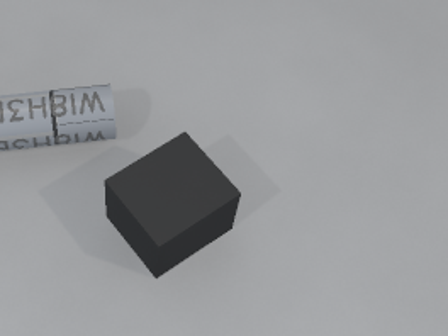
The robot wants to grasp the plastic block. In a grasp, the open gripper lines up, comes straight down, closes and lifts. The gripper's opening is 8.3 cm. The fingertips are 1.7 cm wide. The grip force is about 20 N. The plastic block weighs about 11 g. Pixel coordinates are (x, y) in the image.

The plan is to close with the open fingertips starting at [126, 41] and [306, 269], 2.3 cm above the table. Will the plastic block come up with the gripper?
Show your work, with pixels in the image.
Way in: clear.
Between the pads: nothing. They close 0.3 cm short of it.
Answer: No.
